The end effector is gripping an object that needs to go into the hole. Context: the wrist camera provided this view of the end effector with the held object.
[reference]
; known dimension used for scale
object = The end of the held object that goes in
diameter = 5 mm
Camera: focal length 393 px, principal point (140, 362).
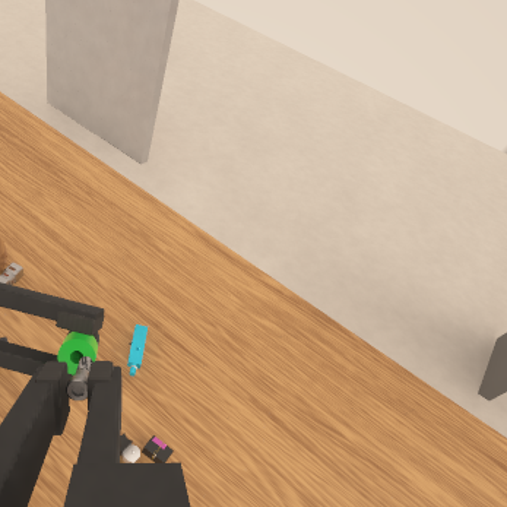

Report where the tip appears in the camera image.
(86, 362)
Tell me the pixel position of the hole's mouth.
(76, 357)
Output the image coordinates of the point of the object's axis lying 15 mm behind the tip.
(81, 378)
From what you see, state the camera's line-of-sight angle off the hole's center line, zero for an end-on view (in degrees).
18°
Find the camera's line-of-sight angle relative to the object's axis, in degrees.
22°
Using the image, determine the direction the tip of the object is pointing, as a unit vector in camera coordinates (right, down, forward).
[-0.03, -0.37, 0.93]
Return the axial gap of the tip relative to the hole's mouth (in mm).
8.6 mm
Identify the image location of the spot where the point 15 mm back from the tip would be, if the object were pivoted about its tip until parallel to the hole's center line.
(82, 375)
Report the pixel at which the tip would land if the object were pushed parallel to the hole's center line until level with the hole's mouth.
(87, 355)
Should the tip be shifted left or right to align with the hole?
left
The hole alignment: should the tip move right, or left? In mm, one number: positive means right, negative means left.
-3.9
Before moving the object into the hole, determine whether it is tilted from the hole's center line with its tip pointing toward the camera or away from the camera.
toward
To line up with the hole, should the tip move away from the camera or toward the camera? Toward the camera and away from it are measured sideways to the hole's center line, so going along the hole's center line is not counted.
away
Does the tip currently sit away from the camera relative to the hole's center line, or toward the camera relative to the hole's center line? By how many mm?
toward, 2.0 mm
